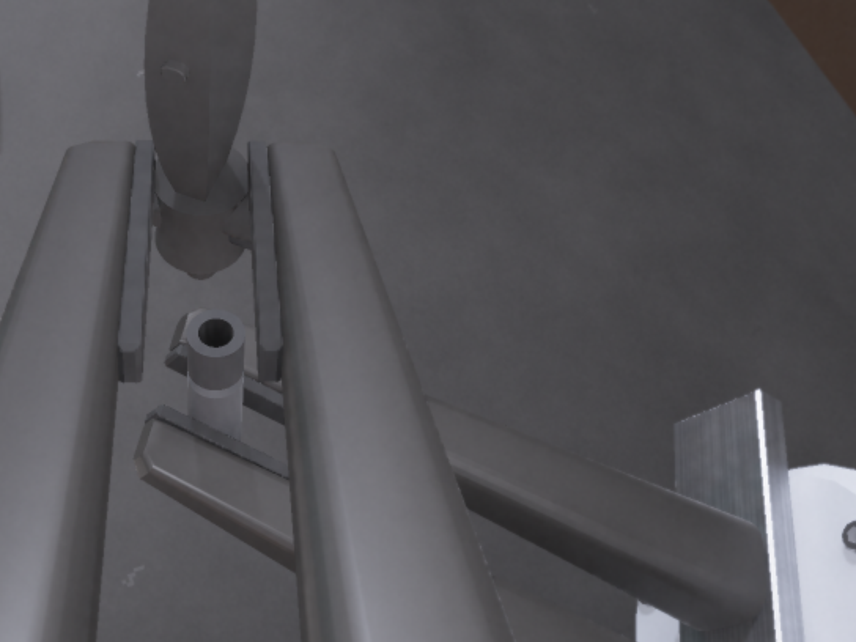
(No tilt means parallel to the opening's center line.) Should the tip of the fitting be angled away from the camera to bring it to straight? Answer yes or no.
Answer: no
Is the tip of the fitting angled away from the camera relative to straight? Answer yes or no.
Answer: yes
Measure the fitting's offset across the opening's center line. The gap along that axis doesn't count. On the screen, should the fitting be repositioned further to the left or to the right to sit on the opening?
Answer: It should be repositioned further to the right.
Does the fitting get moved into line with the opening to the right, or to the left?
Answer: right
